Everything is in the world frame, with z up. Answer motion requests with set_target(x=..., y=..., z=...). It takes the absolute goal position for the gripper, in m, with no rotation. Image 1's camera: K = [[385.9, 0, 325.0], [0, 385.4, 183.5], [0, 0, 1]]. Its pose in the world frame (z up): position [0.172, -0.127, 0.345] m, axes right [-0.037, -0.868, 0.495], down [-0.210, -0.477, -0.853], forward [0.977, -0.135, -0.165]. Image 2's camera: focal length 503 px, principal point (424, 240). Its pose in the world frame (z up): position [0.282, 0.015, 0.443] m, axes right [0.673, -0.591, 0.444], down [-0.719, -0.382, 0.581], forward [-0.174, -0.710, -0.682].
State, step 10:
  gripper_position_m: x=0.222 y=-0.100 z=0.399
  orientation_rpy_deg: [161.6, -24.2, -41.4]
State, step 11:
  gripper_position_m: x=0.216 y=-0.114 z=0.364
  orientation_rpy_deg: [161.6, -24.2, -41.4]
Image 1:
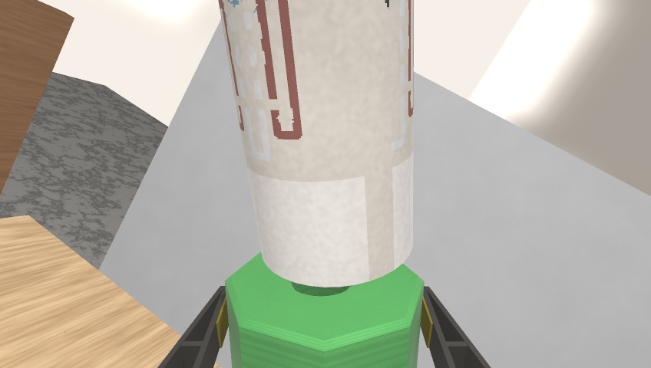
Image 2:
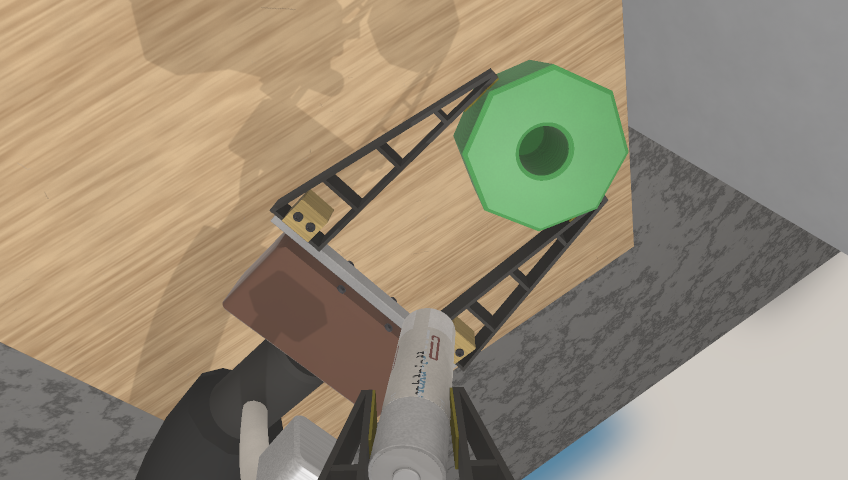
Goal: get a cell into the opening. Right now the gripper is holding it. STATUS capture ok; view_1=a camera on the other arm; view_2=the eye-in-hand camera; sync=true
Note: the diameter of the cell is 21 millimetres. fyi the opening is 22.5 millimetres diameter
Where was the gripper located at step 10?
x=0.222 y=-0.100 z=0.399
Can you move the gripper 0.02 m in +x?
set_target(x=0.236, y=-0.114, z=0.364)
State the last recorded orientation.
[161.6, -24.2, -41.4]
